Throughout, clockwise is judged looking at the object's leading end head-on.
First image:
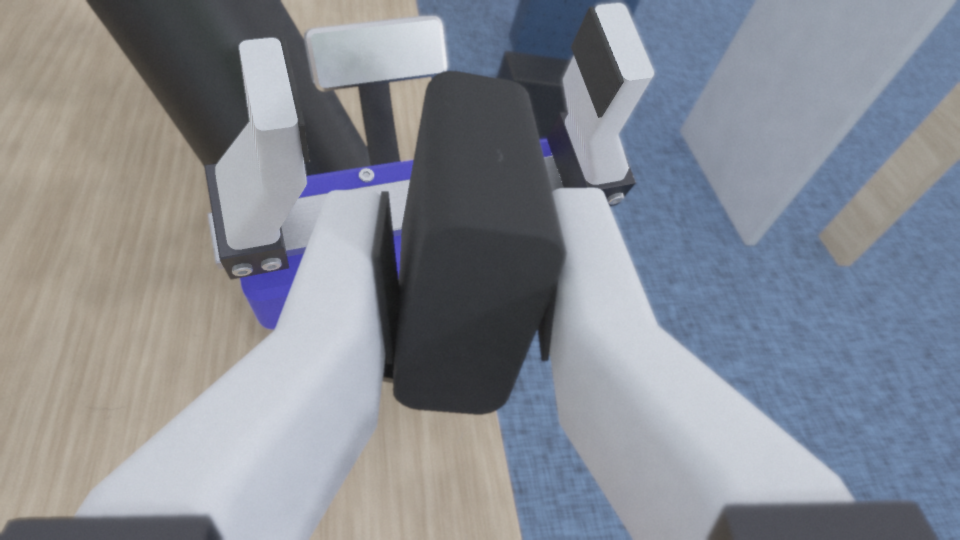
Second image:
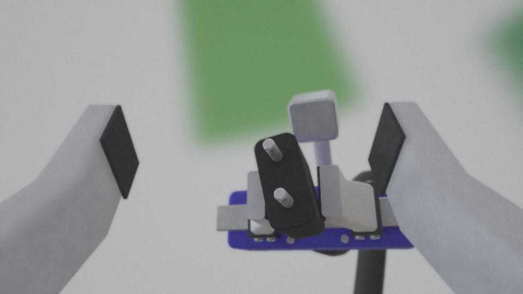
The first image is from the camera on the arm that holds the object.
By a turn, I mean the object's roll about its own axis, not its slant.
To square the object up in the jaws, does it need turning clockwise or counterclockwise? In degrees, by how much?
12.1 degrees clockwise
